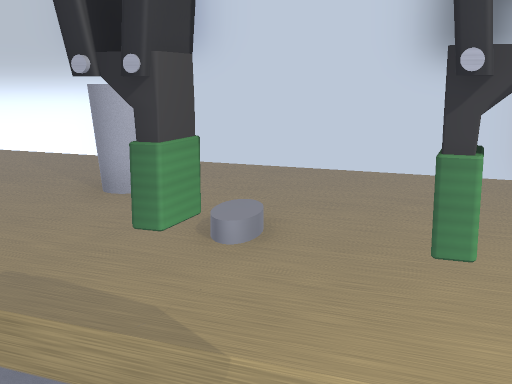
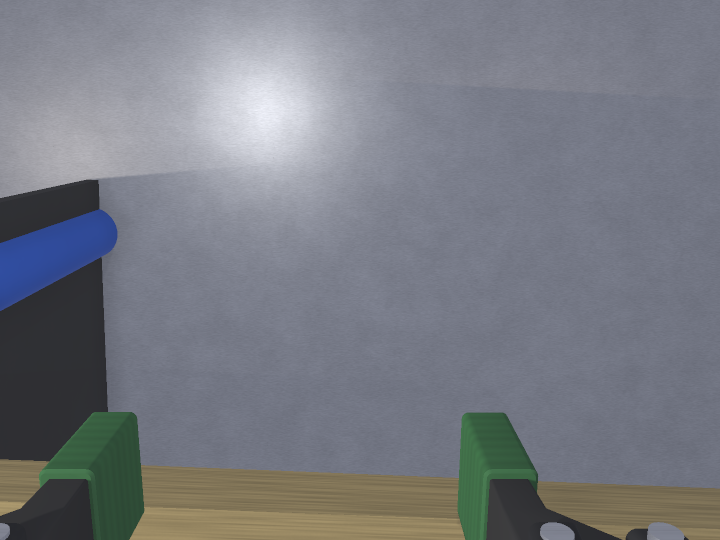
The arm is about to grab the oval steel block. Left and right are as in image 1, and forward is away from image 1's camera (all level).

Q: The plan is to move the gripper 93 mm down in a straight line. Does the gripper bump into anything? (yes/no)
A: yes
